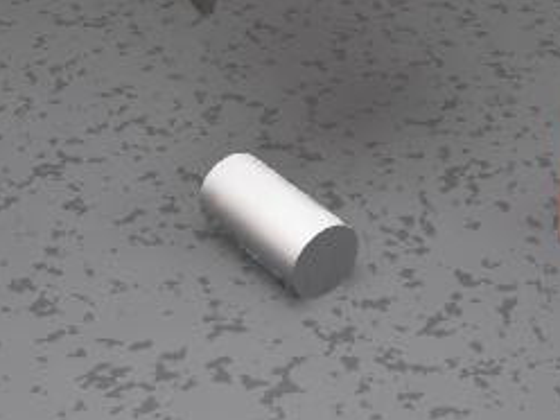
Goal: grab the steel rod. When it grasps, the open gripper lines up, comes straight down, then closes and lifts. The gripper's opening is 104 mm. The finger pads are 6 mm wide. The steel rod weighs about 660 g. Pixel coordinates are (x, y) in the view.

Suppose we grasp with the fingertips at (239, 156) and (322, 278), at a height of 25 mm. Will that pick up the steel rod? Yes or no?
Yes
